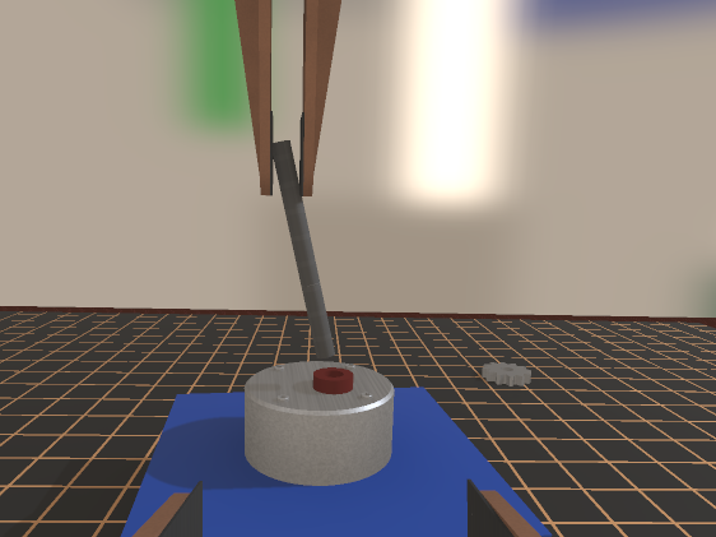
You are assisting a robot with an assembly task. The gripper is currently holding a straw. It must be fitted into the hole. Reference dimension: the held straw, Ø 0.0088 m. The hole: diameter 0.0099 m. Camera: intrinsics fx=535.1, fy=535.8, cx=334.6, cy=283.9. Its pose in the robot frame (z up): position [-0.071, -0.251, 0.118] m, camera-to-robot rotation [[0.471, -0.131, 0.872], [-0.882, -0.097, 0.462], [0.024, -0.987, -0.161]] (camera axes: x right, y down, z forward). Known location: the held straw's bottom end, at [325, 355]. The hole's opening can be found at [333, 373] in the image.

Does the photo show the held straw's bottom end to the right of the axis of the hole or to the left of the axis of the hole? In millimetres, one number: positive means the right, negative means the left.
-3.7
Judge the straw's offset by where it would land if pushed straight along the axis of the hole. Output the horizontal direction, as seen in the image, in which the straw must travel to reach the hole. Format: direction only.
right
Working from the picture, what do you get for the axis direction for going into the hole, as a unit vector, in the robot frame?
[0.00, 0.00, -1.00]
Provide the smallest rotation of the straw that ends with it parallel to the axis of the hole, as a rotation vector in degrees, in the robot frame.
[10, 8, 0]
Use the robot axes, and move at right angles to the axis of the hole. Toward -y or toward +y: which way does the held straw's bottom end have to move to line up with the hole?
-y
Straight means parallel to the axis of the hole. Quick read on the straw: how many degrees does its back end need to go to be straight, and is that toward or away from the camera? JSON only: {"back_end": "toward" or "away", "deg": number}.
{"back_end": "away", "deg": 2}
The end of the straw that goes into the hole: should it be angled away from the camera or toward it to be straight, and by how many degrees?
Toward the camera, 2°
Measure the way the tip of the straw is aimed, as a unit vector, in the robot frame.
[0.13, -0.18, -0.97]
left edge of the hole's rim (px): [322, 373]
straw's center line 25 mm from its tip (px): [314, 304]
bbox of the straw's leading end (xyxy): [316, 351, 335, 358]
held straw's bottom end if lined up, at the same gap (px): [333, 355]
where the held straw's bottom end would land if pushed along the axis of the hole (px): [325, 373]
